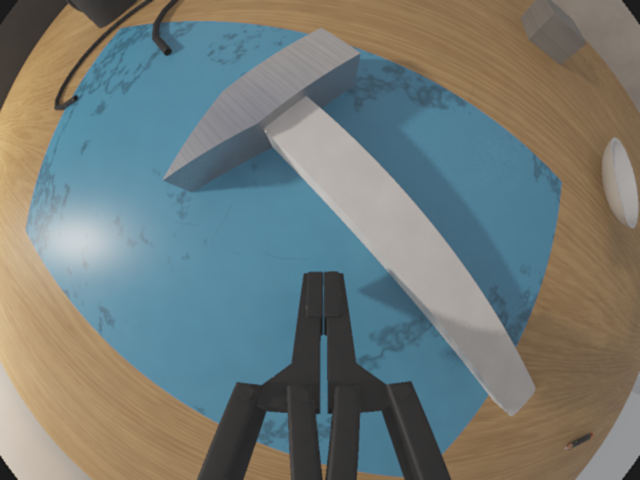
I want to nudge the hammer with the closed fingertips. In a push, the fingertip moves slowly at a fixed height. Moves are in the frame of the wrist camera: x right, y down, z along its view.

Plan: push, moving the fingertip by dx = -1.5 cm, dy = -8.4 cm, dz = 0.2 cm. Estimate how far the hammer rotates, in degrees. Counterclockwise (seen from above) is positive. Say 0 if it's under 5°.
26

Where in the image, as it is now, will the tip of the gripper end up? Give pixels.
(290, 94)
